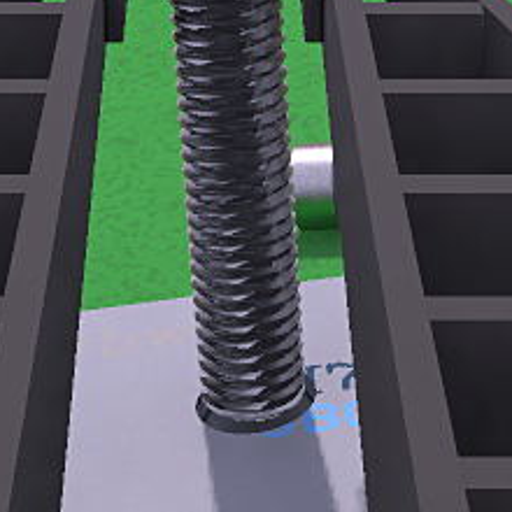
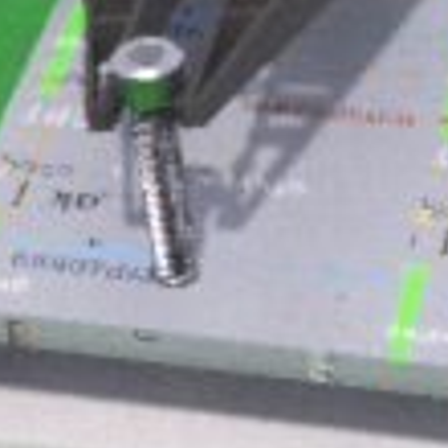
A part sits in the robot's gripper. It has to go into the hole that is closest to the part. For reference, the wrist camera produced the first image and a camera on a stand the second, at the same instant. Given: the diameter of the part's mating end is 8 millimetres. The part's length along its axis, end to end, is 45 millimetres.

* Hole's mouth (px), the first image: (255,398)
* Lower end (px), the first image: (253,393)
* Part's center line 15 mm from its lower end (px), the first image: (240,210)
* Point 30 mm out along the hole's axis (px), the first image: (189,26)
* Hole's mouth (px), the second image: (175,272)
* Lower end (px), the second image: (175,269)
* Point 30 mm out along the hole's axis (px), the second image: (171,130)
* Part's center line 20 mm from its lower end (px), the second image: (162,175)
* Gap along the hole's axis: 0.5 mm
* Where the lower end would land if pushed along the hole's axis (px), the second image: (175,271)
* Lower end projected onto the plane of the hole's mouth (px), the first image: (254,399)

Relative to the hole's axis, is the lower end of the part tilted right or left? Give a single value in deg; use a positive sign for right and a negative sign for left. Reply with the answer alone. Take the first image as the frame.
-5

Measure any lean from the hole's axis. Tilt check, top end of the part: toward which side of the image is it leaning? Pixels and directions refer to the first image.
Right

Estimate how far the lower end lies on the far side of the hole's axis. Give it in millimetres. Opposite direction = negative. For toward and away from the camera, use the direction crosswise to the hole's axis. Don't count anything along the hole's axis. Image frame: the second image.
+0.1
